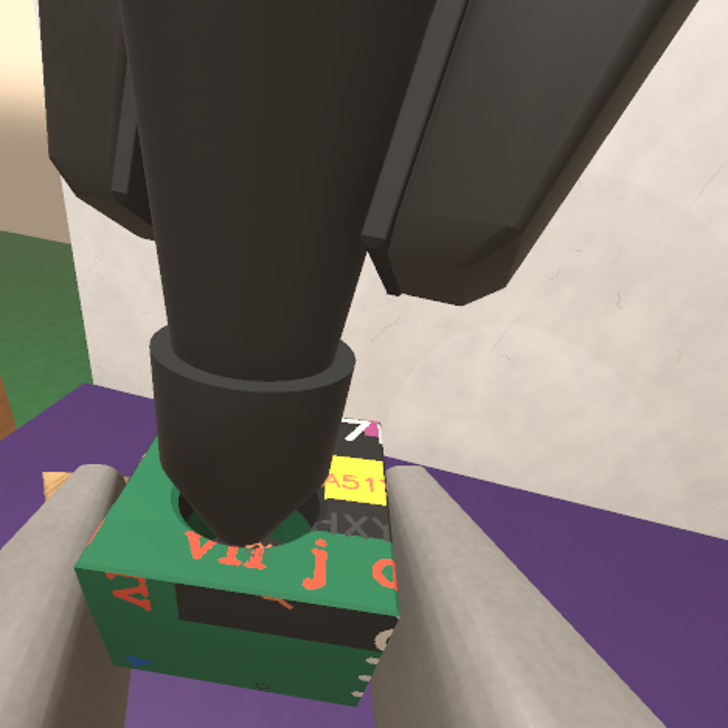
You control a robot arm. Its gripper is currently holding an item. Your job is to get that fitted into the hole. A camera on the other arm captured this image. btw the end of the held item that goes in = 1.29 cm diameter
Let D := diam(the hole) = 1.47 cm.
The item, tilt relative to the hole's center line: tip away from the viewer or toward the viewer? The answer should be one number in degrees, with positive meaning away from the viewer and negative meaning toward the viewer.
0.0

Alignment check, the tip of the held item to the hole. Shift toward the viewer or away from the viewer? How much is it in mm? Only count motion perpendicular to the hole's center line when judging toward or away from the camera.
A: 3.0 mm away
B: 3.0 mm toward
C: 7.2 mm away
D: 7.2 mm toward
C

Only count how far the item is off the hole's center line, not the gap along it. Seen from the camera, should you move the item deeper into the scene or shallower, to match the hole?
Deeper

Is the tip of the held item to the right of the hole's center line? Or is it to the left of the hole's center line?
Left

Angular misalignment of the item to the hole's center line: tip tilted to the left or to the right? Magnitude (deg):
1.7° left

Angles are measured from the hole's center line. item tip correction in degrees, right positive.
1.7

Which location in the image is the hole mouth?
x=249, y=494

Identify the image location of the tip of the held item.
x=240, y=525

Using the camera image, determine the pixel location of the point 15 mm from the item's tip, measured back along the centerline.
x=253, y=343

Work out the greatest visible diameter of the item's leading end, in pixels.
59

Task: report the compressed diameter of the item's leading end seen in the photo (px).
38

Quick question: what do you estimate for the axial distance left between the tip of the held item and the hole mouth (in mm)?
1.9

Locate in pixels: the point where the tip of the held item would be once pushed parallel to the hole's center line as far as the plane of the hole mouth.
x=239, y=541

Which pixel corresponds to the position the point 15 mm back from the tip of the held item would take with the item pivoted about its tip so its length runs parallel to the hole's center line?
x=246, y=343
